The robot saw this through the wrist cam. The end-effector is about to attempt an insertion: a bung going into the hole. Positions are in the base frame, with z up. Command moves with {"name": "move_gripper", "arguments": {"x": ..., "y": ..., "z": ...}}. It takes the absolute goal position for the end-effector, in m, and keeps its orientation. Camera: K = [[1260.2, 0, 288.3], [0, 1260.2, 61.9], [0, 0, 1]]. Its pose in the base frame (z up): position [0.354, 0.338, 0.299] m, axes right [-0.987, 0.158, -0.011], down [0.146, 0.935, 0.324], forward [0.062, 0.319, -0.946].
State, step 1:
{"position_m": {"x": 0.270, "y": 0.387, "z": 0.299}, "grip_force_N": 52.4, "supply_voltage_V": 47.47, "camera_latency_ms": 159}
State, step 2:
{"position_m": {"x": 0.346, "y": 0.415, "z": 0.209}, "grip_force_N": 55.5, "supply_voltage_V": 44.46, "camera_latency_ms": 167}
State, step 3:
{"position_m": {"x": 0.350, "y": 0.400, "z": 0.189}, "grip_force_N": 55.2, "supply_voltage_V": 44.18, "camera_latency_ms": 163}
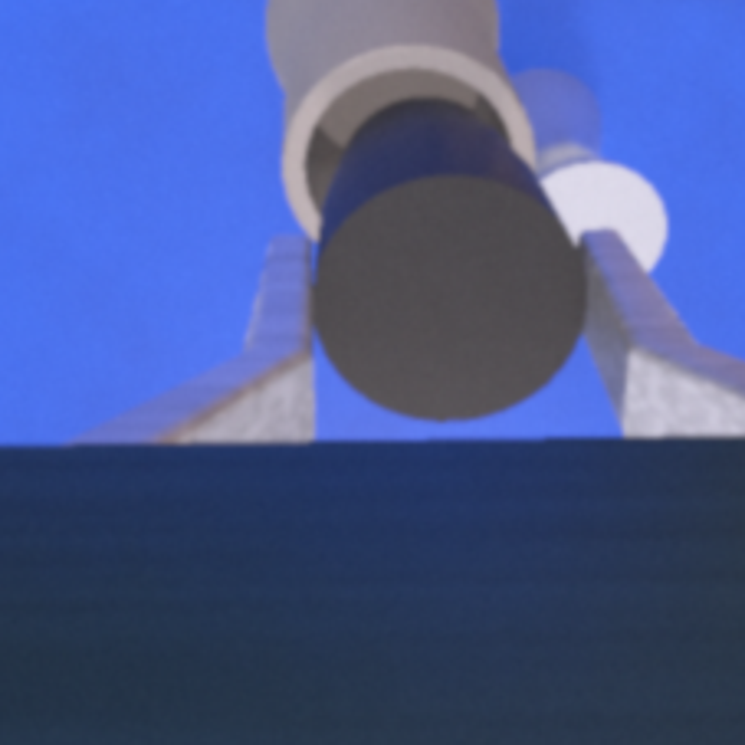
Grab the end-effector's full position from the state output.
{"x": 0.350, "y": 0.400, "z": 0.189}
